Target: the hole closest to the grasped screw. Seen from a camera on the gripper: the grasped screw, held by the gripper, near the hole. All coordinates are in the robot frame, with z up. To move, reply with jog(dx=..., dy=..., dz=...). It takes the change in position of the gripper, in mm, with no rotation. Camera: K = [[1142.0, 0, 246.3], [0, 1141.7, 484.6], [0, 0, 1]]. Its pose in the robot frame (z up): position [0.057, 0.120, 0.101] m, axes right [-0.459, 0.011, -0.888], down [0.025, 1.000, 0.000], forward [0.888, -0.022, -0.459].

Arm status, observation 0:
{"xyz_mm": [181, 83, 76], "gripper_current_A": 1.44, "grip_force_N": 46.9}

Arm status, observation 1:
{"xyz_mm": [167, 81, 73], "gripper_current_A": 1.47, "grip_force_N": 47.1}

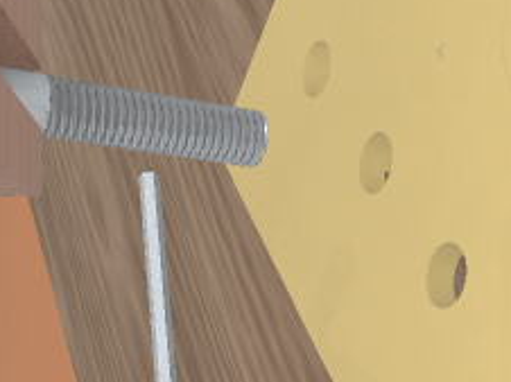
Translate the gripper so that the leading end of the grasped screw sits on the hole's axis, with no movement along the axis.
jog(dx=2, dy=0, dz=0)
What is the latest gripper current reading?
1.47 A
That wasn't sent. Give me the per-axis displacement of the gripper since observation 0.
[-14, -2, -3]
